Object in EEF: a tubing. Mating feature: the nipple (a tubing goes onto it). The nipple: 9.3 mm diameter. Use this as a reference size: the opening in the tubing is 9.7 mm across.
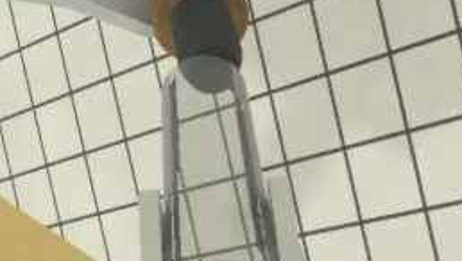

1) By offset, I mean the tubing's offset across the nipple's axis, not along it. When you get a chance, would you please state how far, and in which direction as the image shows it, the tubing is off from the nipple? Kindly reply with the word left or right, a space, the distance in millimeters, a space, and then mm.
left 1.9 mm
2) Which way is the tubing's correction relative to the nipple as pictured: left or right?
Right
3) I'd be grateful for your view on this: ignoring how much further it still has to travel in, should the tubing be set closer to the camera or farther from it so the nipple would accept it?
closer
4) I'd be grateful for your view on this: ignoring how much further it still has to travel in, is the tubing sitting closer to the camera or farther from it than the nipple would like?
farther
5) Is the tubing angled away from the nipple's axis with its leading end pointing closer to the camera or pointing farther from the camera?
farther
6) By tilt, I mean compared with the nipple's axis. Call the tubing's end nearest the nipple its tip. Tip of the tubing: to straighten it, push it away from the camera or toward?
Toward
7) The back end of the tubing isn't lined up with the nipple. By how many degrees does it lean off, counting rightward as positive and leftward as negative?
-2.5°
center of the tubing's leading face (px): [204, 94]
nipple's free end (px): [212, 70]
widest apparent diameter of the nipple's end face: 53 px
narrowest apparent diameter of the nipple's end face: 47 px
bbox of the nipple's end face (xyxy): [186, 46, 239, 94]
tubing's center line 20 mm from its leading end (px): [210, 158]
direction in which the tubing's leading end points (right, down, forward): [0.00, -0.50, 0.86]
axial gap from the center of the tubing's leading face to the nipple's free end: 0.7 mm
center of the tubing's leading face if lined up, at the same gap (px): [213, 72]
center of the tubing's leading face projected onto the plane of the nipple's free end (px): [203, 92]
